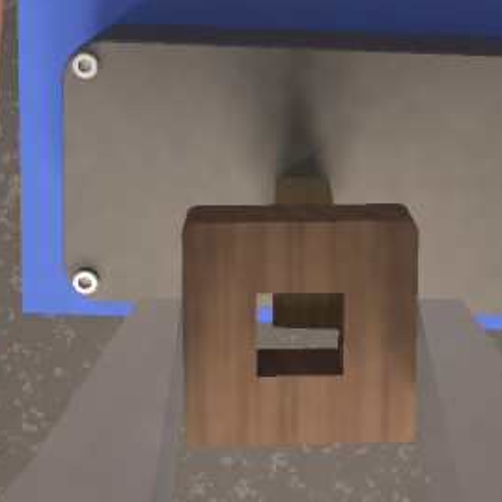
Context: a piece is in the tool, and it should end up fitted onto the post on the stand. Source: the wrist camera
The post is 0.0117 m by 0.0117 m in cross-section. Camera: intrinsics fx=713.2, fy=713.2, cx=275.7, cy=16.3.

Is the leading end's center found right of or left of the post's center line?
left
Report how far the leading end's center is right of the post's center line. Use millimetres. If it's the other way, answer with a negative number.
-2.0
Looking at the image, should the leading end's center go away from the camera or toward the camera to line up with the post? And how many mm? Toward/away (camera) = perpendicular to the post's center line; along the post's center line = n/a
toward, 0.2 mm
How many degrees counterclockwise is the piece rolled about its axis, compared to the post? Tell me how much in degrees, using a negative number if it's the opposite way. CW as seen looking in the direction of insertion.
2
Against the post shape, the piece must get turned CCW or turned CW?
CW
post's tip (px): (308, 296)
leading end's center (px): (297, 309)
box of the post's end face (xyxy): [272, 262, 345, 330]
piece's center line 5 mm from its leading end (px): (299, 326)
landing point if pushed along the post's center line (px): (297, 298)
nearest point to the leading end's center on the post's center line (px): (309, 308)
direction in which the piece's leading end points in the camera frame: [-0.02, -0.10, 0.99]
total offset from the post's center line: 2.0 mm
